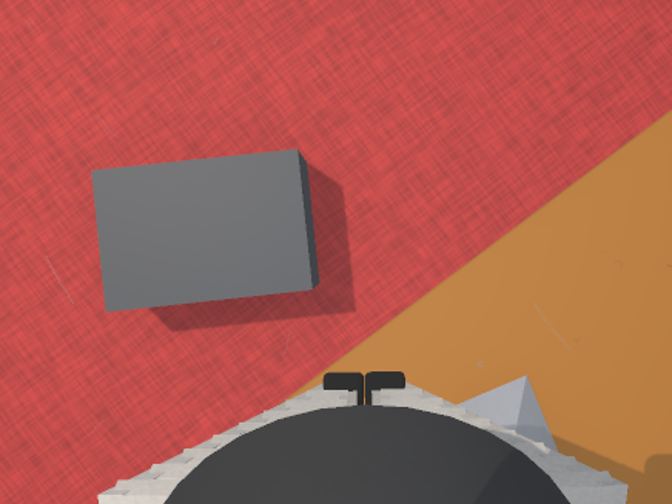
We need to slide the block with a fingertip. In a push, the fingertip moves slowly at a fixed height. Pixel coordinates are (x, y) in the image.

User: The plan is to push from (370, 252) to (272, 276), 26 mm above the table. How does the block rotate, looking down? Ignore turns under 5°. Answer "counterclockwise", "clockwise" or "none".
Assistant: clockwise
